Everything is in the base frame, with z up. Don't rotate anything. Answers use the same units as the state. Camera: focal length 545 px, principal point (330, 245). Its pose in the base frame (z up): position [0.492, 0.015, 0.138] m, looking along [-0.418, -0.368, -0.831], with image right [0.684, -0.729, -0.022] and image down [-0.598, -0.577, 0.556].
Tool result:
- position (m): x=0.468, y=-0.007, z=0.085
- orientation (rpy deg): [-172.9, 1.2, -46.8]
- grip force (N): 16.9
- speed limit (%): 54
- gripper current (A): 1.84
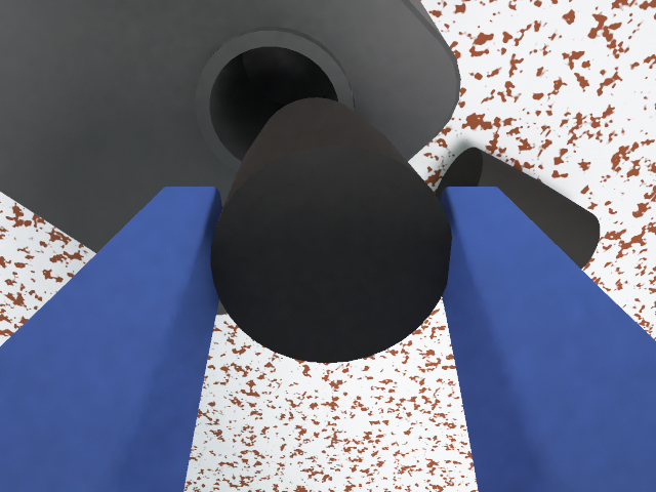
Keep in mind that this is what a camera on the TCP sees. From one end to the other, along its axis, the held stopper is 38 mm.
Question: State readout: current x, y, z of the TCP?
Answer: x=0.468, y=-0.007, z=0.085
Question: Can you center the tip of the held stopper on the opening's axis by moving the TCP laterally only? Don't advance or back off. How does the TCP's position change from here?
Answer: x=-0.004, y=0.008, z=0.000
